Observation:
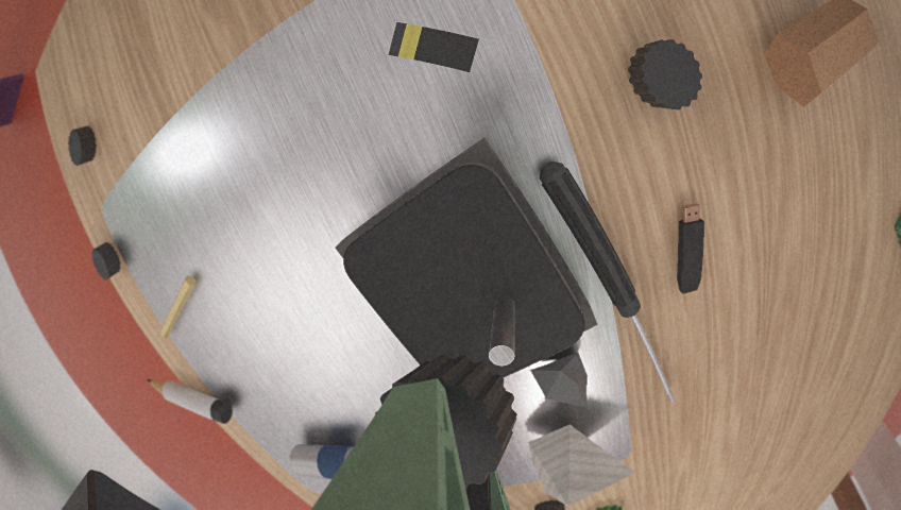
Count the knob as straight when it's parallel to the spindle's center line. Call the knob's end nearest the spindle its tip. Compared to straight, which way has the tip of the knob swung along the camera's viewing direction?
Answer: Away from the camera

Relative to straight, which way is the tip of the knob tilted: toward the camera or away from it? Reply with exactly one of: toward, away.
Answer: away

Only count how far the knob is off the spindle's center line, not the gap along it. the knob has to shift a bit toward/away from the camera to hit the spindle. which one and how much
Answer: away, 5.4 mm

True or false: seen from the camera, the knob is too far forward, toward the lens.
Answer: True

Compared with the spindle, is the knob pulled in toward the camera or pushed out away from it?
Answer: Pulled in

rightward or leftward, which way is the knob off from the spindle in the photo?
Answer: leftward

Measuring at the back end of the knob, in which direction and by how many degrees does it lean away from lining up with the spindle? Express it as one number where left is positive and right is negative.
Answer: +13.1°

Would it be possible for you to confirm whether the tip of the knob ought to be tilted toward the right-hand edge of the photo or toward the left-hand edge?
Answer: It ought to be tilted toward the left-hand edge.

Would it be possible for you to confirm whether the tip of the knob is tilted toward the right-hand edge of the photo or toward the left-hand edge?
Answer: It is tilted toward the right-hand edge.
